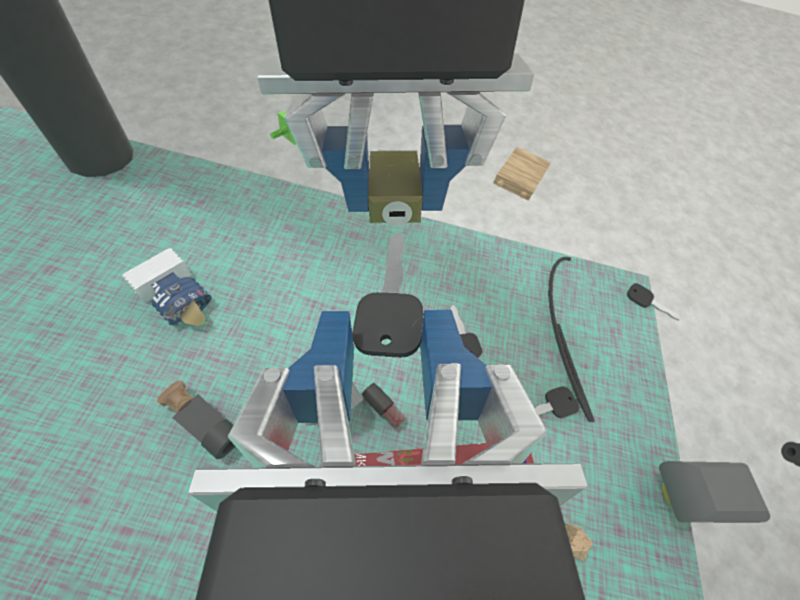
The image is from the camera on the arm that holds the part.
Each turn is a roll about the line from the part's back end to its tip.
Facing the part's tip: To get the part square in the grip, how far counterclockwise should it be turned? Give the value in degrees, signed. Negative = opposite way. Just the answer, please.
4
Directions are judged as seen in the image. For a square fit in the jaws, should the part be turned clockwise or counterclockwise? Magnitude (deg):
Clockwise, 4 degrees
